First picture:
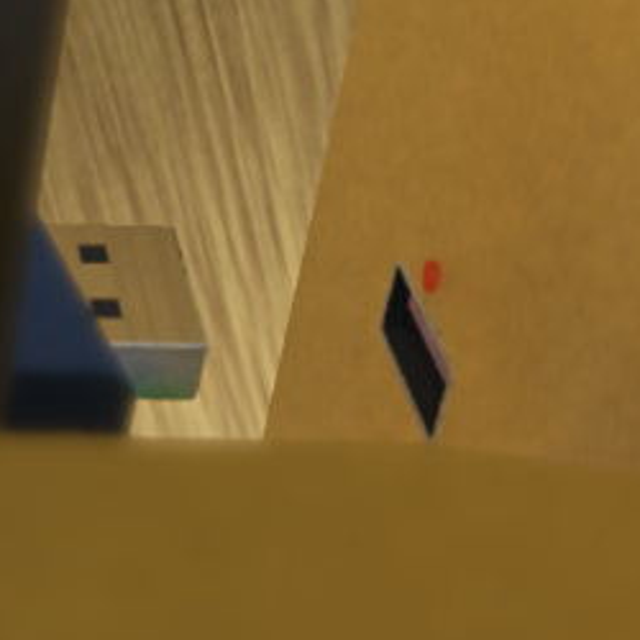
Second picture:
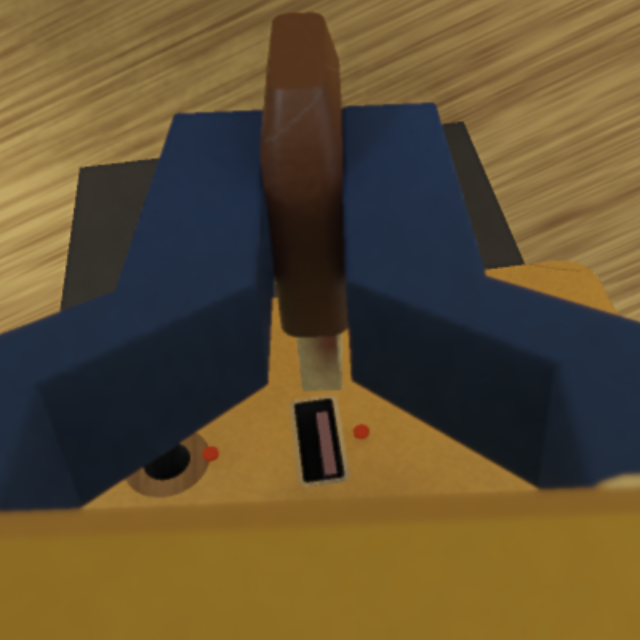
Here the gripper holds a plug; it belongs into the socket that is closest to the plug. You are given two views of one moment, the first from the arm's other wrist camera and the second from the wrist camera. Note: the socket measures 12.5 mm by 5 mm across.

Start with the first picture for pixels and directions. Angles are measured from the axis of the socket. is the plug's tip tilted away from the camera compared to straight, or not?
yes
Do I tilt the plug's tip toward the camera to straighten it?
Yes.
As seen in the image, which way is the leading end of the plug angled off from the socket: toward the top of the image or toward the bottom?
top
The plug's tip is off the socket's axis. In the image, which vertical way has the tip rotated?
Up
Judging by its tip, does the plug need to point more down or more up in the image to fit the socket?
down
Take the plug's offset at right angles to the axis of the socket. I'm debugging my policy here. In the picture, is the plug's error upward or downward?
Upward
